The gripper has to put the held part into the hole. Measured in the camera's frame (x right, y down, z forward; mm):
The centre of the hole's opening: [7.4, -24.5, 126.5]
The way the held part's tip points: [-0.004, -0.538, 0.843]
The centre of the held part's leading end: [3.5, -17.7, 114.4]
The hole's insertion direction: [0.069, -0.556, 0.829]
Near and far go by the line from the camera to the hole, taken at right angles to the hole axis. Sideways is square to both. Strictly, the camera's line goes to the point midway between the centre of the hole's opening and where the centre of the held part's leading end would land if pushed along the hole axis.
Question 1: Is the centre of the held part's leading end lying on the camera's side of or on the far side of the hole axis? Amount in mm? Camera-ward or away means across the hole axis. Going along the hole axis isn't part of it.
Camera's side, 1 mm
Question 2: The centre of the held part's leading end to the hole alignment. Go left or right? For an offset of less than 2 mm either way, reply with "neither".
Right
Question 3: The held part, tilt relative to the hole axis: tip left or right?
Left
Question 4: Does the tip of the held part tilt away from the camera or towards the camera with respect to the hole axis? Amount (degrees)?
Away, 1°
